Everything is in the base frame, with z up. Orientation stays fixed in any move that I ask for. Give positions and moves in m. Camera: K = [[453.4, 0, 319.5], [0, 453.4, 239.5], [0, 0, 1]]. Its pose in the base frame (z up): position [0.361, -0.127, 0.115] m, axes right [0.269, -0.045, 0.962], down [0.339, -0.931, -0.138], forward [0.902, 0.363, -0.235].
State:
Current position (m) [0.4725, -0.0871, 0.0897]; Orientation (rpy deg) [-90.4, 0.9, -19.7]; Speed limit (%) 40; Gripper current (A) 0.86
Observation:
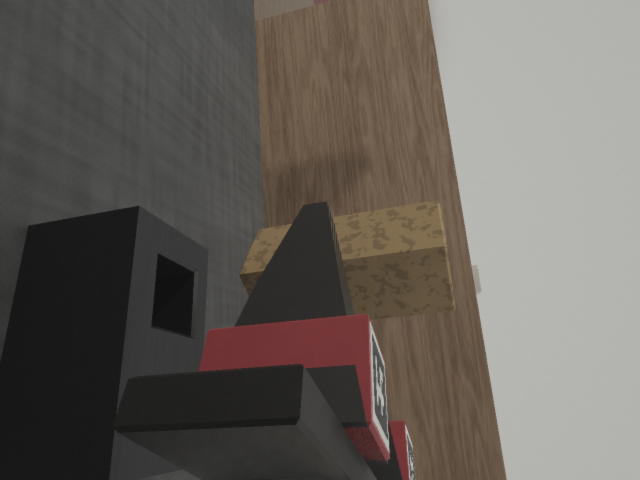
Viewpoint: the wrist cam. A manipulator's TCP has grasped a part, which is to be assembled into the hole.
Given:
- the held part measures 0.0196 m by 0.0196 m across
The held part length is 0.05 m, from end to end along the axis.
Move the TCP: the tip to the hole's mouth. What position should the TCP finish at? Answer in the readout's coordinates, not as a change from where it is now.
[0.4800, -0.0867, 0.0594]
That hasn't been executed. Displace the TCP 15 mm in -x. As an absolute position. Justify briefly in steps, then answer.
Now at [0.4725, -0.0871, 0.0897]
Move by [-0.0150, 0.0000, 0.0000]
x: 0.4725 - 0.0150 = 0.4575
y: -0.0871 + 0.0000 = -0.0871
z: 0.0897 + 0.0000 = 0.0897
Final answer: [0.4575, -0.0871, 0.0897]
